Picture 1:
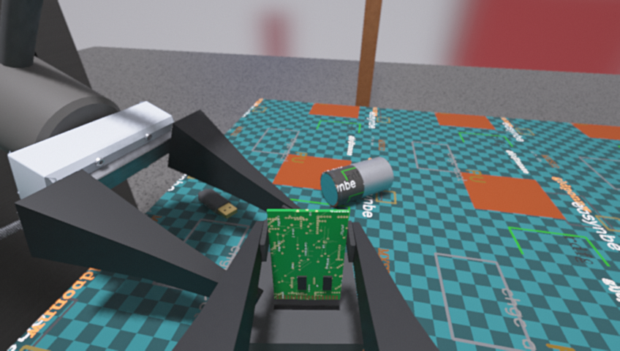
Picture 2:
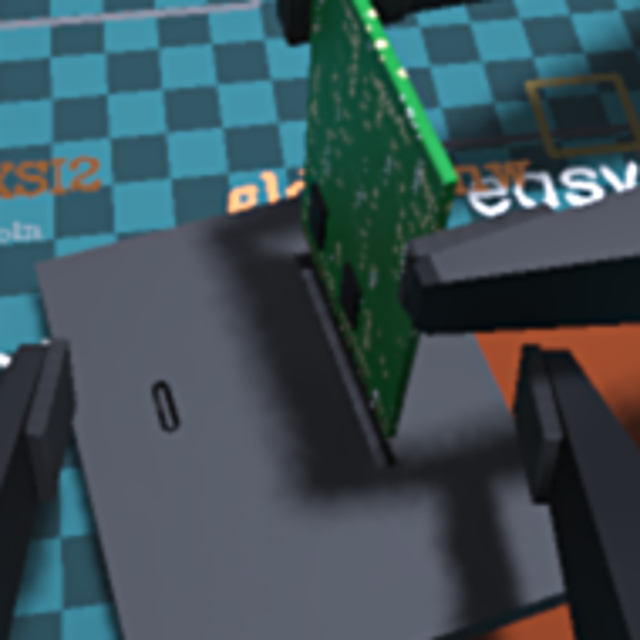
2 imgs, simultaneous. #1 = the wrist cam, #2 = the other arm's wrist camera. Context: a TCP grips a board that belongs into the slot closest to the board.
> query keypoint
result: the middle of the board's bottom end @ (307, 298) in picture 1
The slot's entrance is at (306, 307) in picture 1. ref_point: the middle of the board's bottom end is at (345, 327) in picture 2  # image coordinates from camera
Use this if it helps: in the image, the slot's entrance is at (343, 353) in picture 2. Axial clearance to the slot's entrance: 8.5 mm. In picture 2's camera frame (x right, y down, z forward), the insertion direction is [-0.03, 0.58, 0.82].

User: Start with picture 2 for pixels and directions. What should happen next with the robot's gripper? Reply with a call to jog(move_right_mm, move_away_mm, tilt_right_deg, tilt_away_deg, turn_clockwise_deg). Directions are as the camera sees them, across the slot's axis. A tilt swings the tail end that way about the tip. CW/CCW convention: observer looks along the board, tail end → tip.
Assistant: jog(0.3, -0.1, 0, 0, 0)
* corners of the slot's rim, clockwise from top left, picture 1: (273, 304), (339, 305), (339, 309), (273, 309)
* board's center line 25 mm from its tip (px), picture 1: (307, 269)
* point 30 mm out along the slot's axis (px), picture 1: (306, 274)
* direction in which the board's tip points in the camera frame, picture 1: [-0.01, 0.84, 0.54]
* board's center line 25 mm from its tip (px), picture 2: (356, 242)
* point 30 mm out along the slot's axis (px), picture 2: (357, 256)
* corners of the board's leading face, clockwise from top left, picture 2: (300, 229), (310, 226), (395, 438), (385, 441)
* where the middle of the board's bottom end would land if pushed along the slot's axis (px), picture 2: (342, 352)
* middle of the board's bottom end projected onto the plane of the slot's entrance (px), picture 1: (307, 307)
